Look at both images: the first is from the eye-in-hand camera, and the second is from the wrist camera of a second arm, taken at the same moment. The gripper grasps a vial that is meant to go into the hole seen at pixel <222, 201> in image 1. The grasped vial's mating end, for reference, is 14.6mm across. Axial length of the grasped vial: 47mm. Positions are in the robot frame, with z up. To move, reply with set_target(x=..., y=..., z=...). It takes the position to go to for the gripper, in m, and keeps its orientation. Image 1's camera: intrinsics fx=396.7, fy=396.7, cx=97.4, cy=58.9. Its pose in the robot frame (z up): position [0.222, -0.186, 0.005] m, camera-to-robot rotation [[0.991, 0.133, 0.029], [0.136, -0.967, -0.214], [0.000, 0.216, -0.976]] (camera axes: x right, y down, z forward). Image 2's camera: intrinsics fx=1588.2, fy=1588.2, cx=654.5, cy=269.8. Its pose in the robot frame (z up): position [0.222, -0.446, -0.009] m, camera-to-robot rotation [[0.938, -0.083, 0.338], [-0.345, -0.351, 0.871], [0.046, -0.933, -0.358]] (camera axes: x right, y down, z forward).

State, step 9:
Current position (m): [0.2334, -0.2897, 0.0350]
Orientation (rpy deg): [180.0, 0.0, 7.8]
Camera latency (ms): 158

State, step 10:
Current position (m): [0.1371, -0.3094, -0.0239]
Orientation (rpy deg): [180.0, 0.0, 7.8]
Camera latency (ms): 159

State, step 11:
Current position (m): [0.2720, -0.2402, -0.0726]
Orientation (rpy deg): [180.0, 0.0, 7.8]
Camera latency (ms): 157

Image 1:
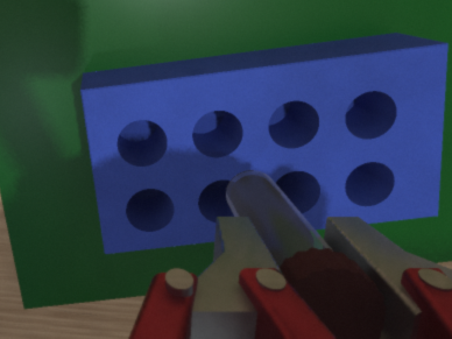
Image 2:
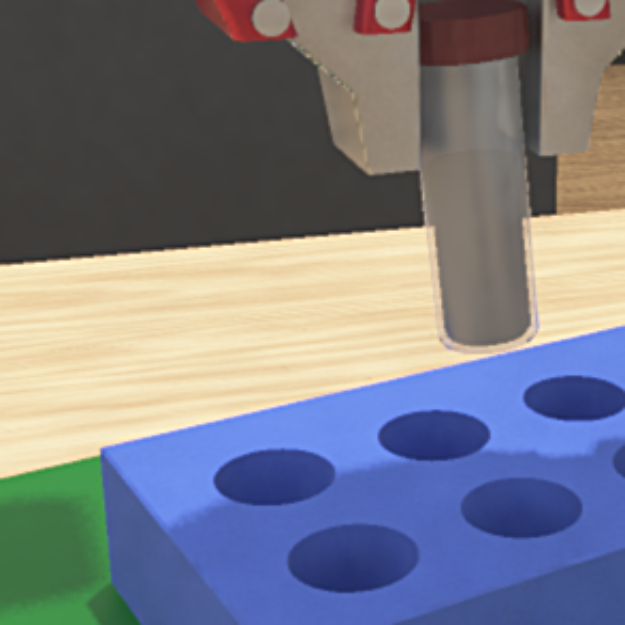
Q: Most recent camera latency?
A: 157 ms
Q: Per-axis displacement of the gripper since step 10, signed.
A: [0.1349, 0.0692, -0.0487]
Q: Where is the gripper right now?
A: [0.2720, -0.2402, -0.0726]
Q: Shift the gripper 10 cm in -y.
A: set_target(x=0.2720, y=-0.3402, z=-0.0726)
